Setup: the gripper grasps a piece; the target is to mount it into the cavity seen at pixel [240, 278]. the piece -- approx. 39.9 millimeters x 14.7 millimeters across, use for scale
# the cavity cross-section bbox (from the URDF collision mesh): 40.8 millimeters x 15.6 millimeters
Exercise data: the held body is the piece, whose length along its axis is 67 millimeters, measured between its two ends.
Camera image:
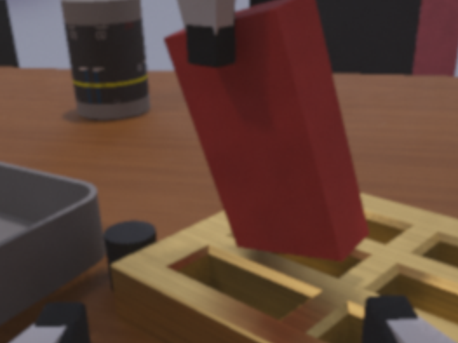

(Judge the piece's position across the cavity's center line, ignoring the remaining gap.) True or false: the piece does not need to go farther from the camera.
True
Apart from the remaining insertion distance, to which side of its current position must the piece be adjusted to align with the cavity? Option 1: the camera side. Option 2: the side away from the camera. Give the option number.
1
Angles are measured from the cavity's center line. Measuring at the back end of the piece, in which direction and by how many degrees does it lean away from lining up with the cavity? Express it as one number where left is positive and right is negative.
+17°
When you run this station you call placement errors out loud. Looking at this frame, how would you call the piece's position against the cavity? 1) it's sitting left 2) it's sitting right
2
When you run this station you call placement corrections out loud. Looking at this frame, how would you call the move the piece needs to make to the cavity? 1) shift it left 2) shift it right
1
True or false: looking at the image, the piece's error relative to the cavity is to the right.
True
